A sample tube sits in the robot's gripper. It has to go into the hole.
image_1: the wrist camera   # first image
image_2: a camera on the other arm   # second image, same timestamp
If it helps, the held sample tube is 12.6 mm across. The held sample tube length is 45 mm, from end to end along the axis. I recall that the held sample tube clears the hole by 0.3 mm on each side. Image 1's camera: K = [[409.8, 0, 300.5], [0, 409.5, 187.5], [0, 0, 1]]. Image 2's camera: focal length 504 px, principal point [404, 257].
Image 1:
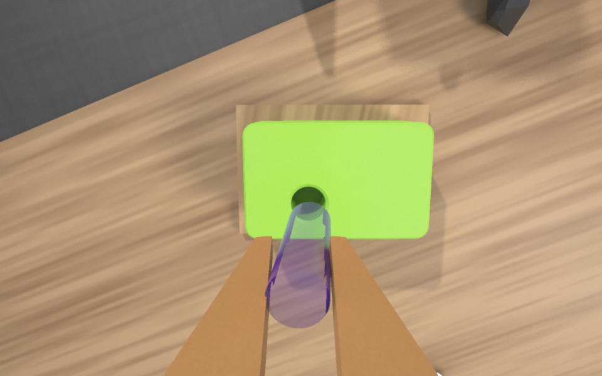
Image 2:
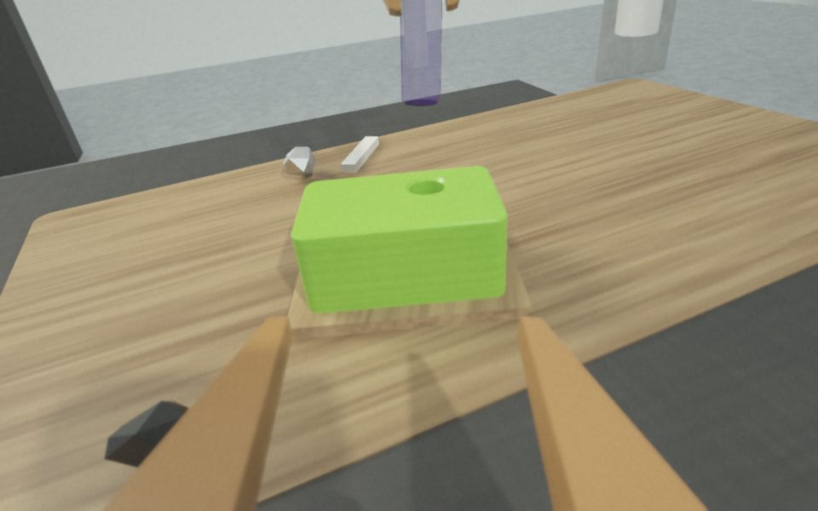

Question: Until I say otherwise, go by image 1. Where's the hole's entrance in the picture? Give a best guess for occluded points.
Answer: [308, 204]
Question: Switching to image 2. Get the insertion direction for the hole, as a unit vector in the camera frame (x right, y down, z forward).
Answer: [0.09, 0.84, 0.54]
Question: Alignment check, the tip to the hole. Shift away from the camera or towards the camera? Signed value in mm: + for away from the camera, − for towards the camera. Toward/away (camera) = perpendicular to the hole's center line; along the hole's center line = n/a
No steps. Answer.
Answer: +2
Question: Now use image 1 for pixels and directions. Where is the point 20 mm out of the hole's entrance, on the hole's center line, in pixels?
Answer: [309, 218]
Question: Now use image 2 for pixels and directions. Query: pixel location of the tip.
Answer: [421, 102]
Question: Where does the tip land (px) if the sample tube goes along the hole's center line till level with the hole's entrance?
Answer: [427, 187]
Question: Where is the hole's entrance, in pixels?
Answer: [426, 185]
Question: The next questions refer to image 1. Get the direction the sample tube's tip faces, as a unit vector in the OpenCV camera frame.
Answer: [0.07, -0.25, 0.96]
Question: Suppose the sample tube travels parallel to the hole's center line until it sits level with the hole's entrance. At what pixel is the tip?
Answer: [308, 199]
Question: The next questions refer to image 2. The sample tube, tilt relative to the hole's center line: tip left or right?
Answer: left
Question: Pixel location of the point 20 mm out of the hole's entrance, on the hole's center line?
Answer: [422, 131]
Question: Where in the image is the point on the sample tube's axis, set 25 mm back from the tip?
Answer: [421, 17]
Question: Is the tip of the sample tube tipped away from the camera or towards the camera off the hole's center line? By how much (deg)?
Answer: towards, 4°
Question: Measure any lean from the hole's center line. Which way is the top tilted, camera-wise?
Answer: Away from the camera.
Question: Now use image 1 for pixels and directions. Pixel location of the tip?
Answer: [309, 221]
